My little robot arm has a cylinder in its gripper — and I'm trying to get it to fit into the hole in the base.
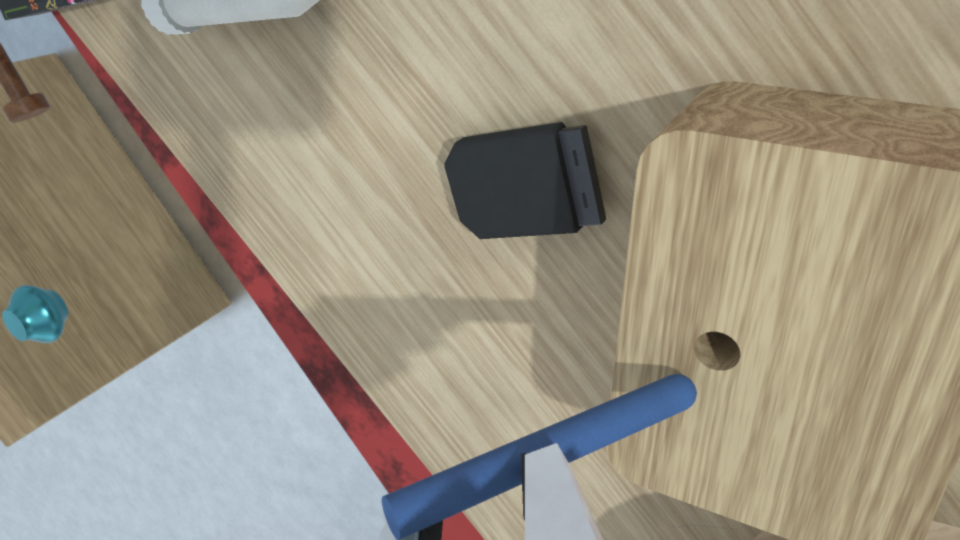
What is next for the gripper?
Tilt the cylinder's back end 31 degrees right and 8 degrees toward the camera, pivoting on its tip. Move the cylinder 2 mm right and 11 mm toward the camera. Then push it straight in.

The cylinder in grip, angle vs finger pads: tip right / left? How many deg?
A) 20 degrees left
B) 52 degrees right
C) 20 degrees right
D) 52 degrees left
B

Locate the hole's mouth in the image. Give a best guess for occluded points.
(716, 351)

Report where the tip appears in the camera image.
(691, 386)

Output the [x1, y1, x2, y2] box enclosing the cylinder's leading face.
[685, 378, 697, 394]

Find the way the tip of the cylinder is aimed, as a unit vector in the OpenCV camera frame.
[0.87, -0.26, 0.42]

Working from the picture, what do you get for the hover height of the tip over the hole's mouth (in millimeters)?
2 mm

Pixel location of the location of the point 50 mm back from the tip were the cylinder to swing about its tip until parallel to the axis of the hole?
(623, 534)

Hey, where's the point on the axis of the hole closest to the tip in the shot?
(714, 356)

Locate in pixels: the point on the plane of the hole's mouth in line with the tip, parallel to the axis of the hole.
(693, 381)
